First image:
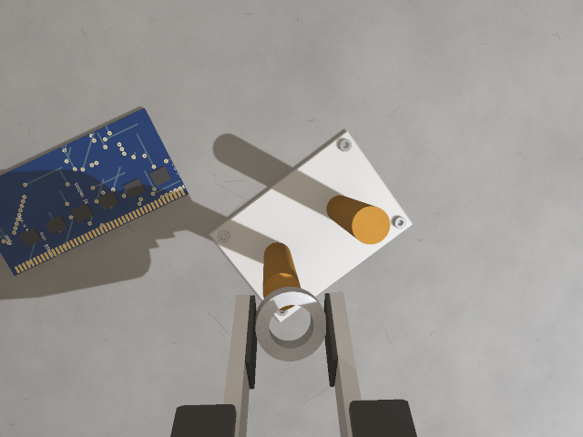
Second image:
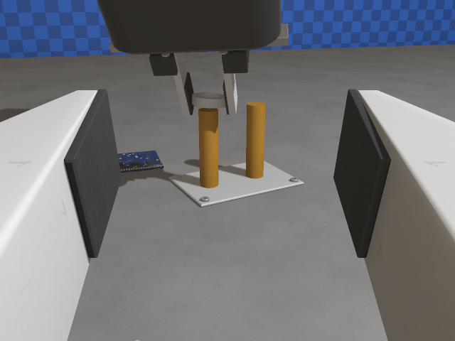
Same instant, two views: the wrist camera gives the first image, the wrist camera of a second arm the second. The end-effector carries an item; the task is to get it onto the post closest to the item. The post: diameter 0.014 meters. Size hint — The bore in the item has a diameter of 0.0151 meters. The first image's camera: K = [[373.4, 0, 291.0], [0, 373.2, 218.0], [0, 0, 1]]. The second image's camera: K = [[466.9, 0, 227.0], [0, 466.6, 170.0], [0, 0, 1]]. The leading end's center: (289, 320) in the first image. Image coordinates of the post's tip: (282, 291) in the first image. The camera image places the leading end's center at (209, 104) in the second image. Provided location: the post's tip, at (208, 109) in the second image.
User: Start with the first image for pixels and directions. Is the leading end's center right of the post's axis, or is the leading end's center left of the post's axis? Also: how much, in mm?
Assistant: 1.2 mm right
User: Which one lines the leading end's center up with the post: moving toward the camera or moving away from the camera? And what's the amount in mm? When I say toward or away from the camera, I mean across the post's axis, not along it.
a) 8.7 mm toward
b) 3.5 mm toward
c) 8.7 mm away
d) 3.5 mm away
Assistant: a
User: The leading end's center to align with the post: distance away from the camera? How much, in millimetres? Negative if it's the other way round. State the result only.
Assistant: -8.7
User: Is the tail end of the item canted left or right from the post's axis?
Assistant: Right
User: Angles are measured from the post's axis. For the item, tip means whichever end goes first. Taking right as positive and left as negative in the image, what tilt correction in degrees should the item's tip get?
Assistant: 3.5°
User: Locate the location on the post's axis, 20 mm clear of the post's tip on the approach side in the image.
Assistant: (284, 312)
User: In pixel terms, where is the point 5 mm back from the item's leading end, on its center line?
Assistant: (291, 325)
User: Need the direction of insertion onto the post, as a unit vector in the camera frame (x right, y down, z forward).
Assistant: [-0.07, -0.13, 0.99]
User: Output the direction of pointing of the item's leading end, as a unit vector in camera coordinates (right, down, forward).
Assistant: [-0.12, -0.10, 0.99]
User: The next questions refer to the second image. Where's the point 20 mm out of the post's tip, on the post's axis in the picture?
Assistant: (207, 81)
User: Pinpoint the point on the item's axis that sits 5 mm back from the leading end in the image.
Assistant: (209, 97)
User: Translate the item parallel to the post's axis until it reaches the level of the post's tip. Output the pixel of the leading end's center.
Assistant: (209, 112)
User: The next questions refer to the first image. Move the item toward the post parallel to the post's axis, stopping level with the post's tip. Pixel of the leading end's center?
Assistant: (288, 314)
